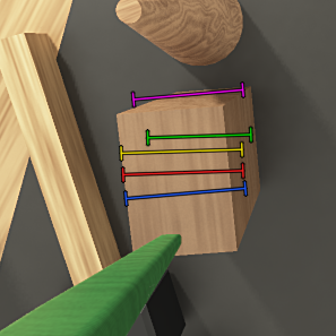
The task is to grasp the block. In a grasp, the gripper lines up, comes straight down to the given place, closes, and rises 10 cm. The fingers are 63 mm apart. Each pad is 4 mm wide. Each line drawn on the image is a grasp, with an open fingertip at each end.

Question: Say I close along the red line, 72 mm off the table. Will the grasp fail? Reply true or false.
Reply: false
